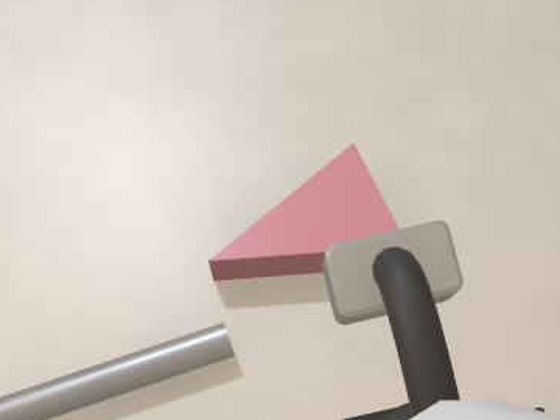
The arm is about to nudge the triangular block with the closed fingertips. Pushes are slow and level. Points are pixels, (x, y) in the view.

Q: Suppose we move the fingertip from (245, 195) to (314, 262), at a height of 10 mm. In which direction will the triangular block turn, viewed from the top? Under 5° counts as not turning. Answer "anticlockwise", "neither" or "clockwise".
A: anticlockwise
